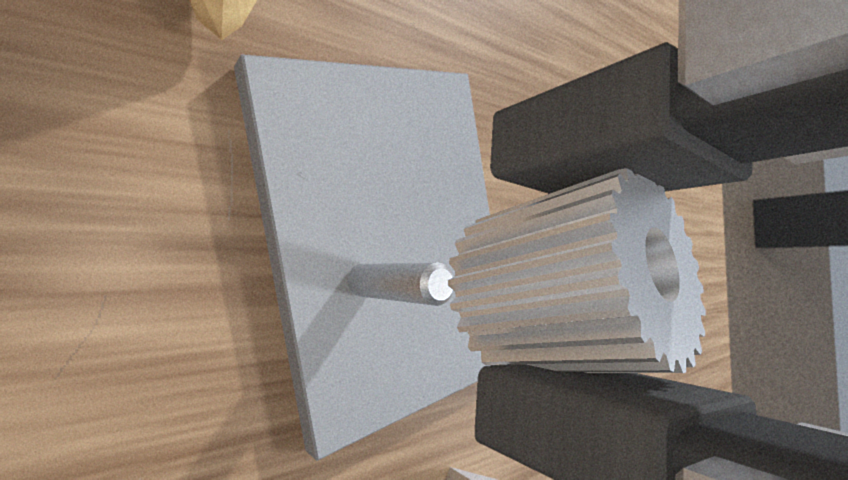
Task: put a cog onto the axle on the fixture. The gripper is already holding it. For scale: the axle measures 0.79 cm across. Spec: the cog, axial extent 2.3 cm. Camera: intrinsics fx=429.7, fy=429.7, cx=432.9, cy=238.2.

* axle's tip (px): (441, 284)
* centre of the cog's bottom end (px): (504, 291)
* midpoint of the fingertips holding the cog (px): (536, 275)
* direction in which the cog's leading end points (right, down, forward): [-0.65, 0.22, 0.72]
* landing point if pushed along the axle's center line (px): (438, 287)

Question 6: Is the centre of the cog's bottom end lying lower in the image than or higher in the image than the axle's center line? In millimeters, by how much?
lower, 0.6 mm

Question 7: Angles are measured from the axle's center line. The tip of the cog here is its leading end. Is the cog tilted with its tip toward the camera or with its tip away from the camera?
It's tilted 4.6° with its tip toward the camera.

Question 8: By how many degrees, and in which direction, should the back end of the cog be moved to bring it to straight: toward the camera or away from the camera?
4.6°, toward the camera

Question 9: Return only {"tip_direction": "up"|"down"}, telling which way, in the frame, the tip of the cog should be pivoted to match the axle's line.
{"tip_direction": "up"}

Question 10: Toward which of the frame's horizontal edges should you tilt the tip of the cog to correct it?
Toward the top edge

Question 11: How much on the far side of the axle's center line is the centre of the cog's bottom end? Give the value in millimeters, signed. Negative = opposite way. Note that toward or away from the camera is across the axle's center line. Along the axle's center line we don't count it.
-0.5
